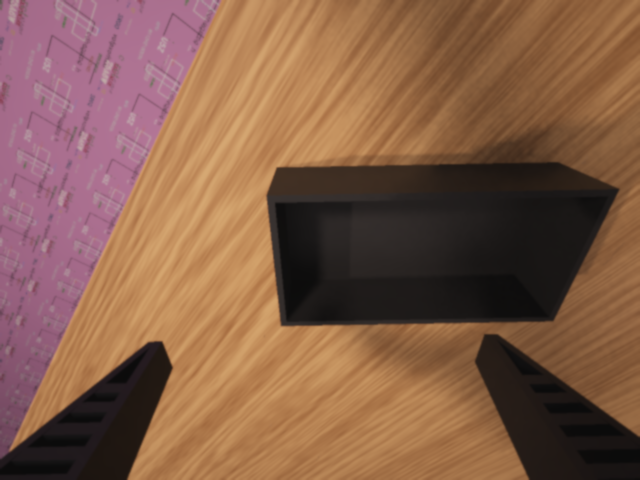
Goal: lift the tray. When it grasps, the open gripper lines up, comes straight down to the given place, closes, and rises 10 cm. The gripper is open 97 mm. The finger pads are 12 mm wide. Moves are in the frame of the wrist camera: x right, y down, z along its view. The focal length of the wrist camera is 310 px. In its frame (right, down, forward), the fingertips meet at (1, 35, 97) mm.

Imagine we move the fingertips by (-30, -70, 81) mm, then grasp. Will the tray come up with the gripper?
No.

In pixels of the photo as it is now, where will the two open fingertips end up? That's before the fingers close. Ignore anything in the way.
(184, 180) and (353, 176)

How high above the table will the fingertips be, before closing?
23 mm
